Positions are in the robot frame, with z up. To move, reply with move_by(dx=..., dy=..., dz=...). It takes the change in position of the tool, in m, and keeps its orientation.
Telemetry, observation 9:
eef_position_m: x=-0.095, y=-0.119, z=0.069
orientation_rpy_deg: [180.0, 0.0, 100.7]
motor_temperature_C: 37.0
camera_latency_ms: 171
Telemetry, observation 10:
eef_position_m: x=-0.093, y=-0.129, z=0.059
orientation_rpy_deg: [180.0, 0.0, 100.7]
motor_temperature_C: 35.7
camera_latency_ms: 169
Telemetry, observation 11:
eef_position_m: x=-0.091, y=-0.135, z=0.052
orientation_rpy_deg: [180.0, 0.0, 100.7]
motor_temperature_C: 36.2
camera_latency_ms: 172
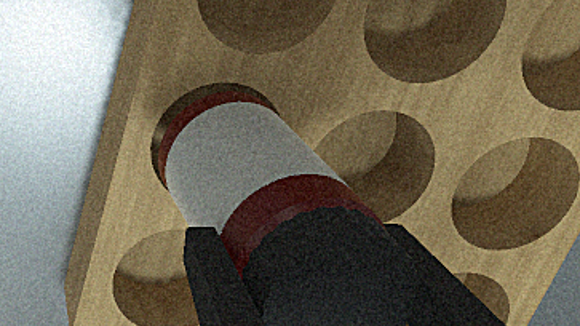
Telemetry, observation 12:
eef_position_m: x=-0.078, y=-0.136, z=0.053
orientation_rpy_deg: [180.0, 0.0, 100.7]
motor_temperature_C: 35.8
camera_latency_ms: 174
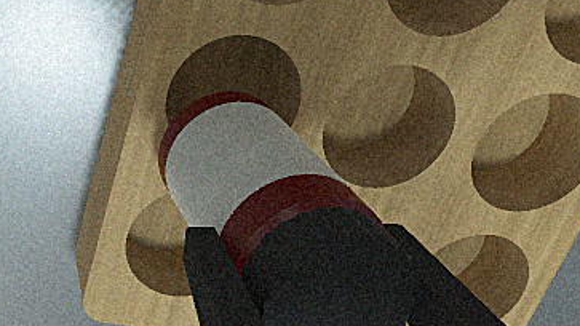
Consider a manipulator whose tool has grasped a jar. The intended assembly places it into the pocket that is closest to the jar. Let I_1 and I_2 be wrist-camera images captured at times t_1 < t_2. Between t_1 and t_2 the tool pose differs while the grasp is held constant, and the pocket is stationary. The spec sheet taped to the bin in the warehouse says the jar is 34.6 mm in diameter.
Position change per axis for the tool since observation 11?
x=0.013, y=-0.001, z=0.001
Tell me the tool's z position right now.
0.053
